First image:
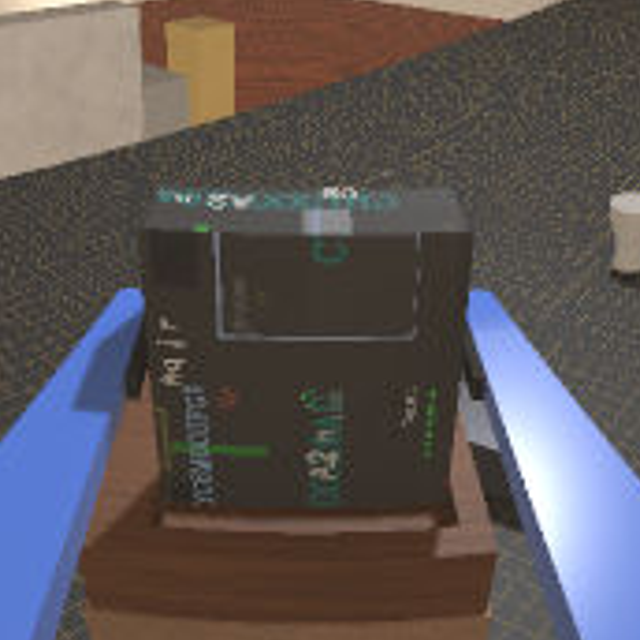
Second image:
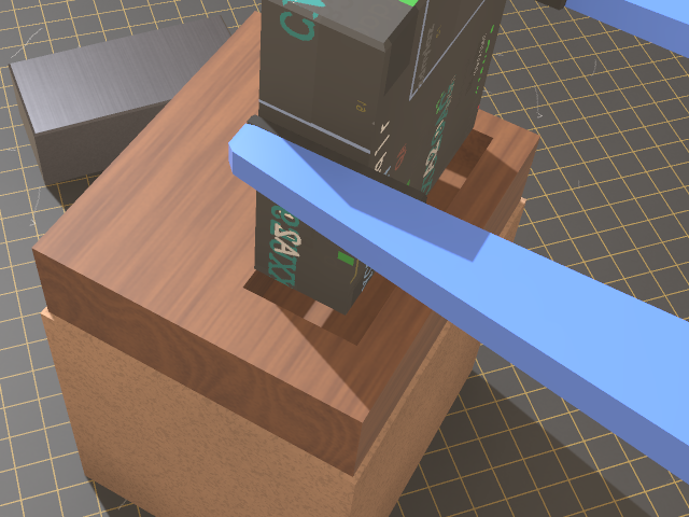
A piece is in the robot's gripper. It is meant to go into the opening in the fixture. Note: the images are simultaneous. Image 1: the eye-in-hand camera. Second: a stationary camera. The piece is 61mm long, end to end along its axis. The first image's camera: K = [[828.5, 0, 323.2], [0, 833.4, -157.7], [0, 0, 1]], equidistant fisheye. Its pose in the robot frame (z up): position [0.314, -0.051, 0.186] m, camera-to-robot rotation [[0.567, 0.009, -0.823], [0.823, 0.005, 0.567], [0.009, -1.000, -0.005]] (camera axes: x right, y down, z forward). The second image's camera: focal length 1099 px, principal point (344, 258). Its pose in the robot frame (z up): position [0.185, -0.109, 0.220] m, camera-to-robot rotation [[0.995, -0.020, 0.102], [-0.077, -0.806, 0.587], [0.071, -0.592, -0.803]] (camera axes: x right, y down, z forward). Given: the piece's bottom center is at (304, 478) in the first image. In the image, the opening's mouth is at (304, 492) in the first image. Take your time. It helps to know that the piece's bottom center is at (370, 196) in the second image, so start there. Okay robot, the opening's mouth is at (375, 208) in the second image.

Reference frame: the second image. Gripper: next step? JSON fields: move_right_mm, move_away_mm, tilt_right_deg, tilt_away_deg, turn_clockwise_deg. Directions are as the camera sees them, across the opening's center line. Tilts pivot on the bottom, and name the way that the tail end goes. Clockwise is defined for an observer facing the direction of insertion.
{"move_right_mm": 1.3, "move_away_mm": -0.5, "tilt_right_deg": -1, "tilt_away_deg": 0, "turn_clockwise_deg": 0}
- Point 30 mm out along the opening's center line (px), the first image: (304, 376)
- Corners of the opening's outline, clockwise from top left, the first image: (166, 450), (443, 451), (460, 526), (149, 524)
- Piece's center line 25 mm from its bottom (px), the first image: (304, 383)
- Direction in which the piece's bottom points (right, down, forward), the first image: [-0.01, 1.00, 0.02]
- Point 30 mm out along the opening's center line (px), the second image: (393, 91)
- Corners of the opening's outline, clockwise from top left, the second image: (391, 92), (493, 138), (357, 345), (242, 287)
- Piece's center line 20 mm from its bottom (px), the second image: (382, 120)
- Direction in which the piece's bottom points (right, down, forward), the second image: [-0.08, 0.59, 0.80]
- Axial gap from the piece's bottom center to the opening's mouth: 3 mm
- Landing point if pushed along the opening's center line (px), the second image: (368, 204)
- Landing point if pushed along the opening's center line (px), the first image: (304, 487)
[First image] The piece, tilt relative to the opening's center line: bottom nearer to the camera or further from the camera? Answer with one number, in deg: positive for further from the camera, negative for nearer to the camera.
1
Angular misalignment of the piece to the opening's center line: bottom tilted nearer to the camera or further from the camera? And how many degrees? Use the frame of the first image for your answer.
1° further
